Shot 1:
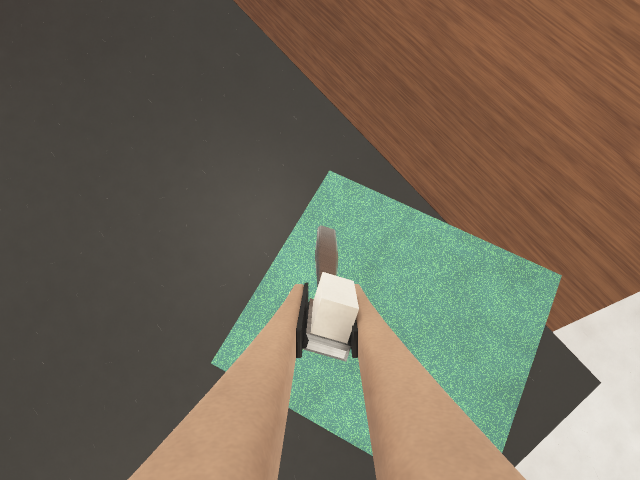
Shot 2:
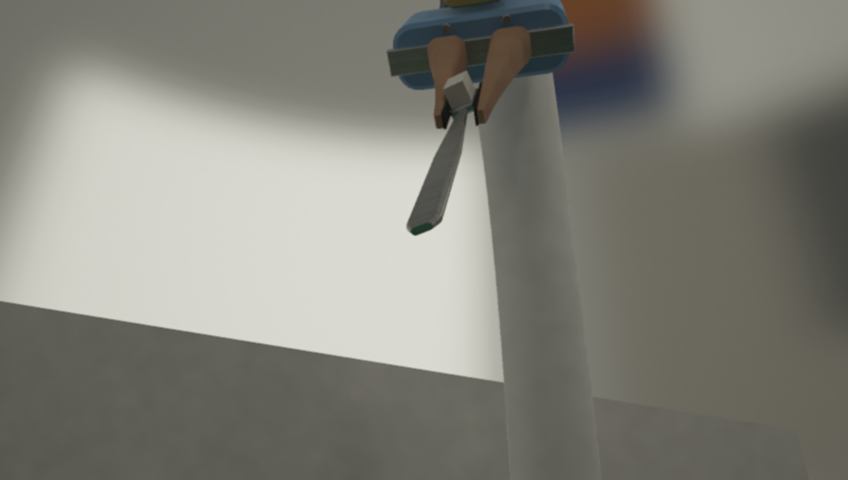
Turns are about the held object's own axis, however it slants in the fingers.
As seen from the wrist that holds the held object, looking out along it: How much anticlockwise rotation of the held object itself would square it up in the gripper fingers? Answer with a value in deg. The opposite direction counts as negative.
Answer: 17.2
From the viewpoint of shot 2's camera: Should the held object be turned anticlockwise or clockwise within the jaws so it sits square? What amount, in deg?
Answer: Clockwise, 17.2 degrees
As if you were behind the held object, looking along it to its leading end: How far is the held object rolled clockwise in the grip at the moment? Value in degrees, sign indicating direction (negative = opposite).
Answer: 17.2
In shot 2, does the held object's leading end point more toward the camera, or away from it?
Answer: Toward
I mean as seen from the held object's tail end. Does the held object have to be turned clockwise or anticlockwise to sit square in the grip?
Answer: Anticlockwise
